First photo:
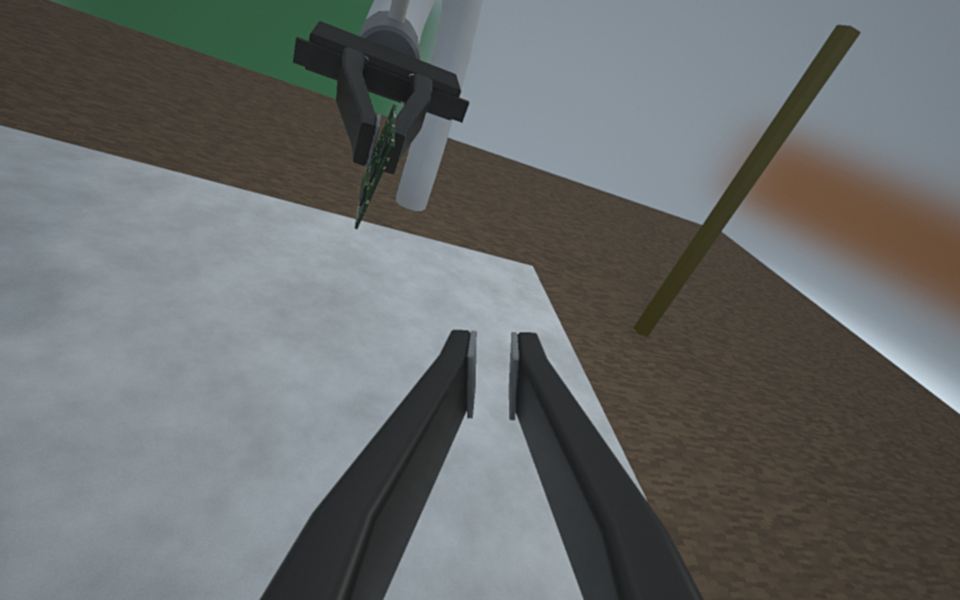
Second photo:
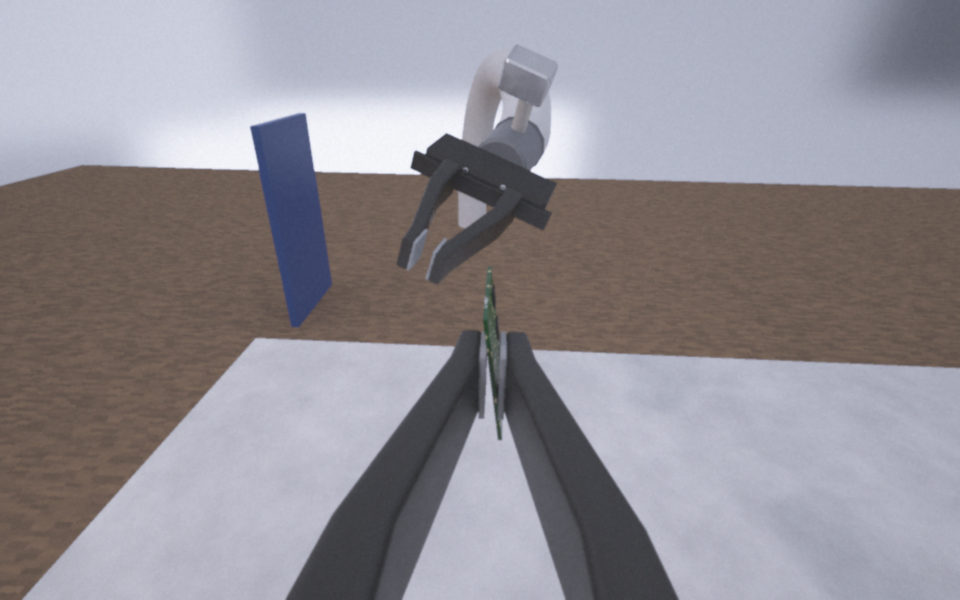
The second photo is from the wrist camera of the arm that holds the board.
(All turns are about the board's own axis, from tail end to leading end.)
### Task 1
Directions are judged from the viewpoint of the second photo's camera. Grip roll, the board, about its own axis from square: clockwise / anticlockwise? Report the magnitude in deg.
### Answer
Anticlockwise, 8°
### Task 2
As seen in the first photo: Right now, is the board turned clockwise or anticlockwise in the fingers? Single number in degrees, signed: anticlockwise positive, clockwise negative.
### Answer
-8
